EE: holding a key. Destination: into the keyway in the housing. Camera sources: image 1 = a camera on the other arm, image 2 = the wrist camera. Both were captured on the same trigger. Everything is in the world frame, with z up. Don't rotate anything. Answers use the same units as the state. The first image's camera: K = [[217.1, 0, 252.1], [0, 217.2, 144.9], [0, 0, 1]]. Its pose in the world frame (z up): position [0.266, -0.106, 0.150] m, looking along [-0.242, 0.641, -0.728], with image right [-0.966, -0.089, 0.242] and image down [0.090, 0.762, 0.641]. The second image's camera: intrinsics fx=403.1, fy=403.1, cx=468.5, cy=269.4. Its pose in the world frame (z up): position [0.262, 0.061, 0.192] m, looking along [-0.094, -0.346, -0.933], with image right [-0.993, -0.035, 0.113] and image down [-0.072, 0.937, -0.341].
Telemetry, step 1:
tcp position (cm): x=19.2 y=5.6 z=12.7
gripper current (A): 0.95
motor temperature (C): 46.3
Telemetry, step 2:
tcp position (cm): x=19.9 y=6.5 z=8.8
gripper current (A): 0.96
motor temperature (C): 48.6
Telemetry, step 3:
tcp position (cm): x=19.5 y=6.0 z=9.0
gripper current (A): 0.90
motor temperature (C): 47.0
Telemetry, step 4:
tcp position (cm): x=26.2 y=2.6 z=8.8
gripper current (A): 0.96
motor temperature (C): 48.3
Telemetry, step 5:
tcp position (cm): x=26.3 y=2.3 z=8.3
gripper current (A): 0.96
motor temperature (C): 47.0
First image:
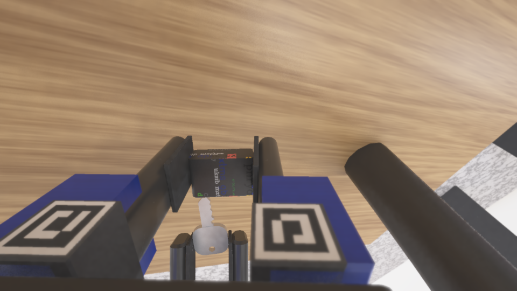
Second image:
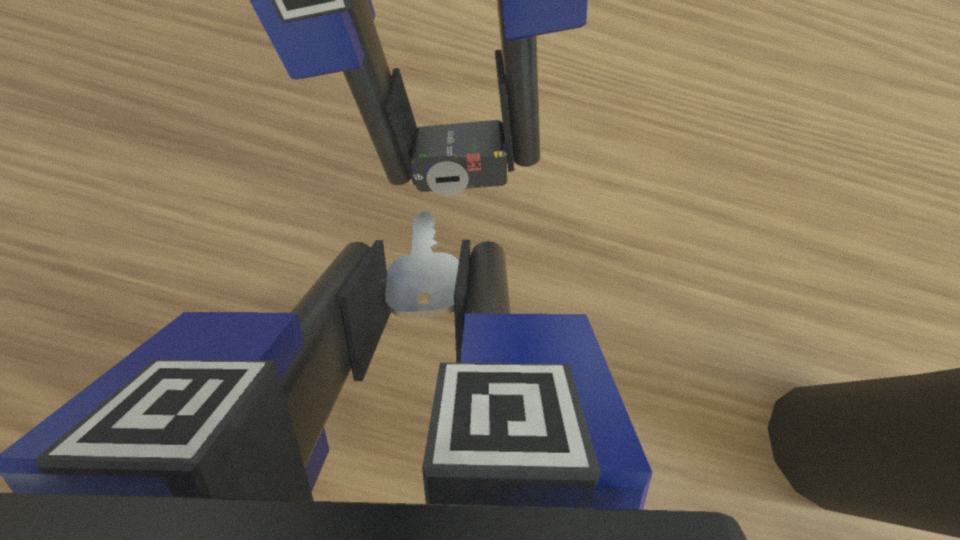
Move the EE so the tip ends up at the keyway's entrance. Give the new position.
x=25.7 y=1.2 z=8.8

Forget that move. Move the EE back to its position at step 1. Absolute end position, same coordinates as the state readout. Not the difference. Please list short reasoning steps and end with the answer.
Now at x=26.3 y=2.3 z=8.3
Move by x=-7.1 y=3.3 z=4.4
x: 26.3 - 7.1 = 19.2
y: 2.3 + 3.3 = 5.6
z: 8.3 + 4.4 = 12.7
So: x=19.2 y=5.6 z=12.7
